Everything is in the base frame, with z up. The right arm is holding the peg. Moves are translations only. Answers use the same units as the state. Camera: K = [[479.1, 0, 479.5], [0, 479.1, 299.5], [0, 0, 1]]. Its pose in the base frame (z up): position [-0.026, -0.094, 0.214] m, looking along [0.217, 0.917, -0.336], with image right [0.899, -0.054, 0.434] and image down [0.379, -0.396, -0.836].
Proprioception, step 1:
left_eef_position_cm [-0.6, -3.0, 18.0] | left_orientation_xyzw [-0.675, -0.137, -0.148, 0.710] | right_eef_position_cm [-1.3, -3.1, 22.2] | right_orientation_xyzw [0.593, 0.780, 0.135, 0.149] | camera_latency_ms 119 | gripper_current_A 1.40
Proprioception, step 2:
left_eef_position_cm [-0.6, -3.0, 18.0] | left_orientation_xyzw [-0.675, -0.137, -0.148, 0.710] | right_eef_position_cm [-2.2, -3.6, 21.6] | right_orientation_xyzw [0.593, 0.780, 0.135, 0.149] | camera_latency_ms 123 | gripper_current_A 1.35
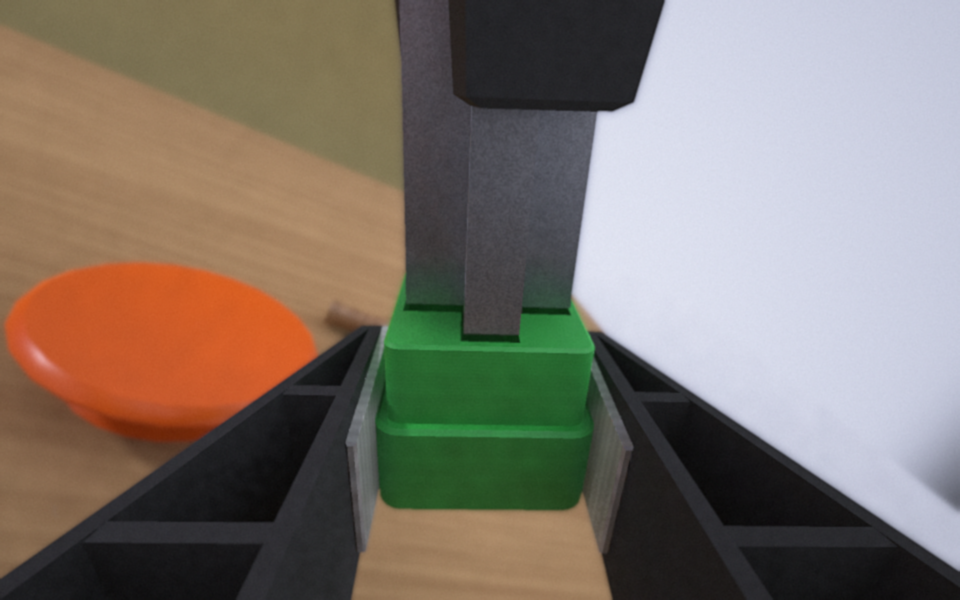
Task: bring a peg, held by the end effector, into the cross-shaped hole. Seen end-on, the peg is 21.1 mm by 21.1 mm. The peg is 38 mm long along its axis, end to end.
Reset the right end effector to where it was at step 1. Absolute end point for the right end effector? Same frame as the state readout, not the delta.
[-1.3, -3.1, 22.2]
